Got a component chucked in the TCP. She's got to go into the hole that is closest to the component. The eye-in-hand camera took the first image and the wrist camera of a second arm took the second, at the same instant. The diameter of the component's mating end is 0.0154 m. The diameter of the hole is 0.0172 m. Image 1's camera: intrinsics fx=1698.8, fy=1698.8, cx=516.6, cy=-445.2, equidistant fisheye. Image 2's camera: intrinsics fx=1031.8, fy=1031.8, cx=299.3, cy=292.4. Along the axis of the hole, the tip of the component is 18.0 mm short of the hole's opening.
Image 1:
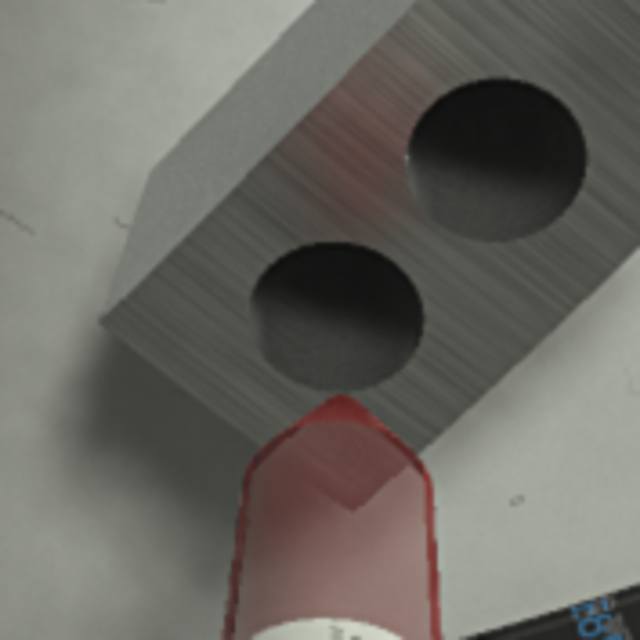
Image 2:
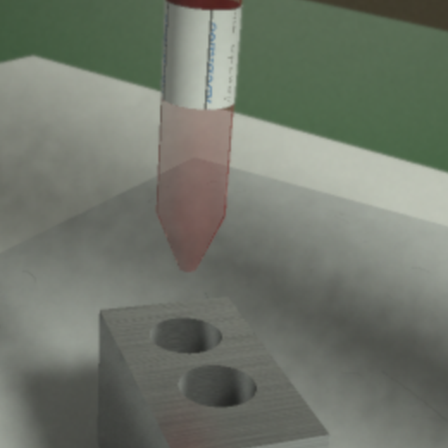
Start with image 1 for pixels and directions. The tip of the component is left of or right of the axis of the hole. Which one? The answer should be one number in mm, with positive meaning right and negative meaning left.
0.9
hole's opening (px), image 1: x=336, y=318
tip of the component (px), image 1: x=341, y=412
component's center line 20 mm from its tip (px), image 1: x=336, y=540
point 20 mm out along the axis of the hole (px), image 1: x=330, y=423
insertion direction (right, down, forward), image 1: [-0.07, -0.04, 1.00]
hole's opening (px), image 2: x=186, y=335
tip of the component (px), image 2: x=187, y=268
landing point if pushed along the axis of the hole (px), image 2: x=183, y=336
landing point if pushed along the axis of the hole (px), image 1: x=345, y=319
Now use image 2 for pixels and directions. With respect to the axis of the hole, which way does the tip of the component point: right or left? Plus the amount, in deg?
0.0 deg
